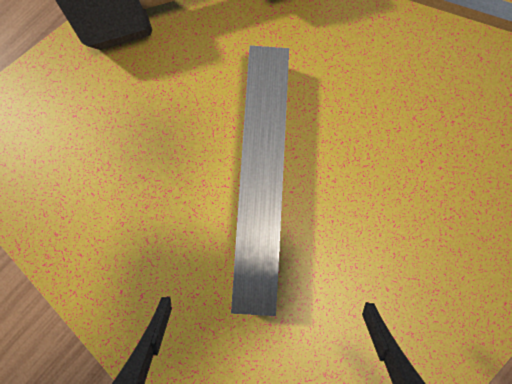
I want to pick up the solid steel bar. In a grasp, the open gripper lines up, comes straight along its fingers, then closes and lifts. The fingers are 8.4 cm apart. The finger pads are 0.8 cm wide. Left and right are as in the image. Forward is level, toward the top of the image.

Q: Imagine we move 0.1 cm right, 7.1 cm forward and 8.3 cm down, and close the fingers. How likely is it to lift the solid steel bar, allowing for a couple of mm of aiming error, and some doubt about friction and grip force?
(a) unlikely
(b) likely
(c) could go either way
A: b
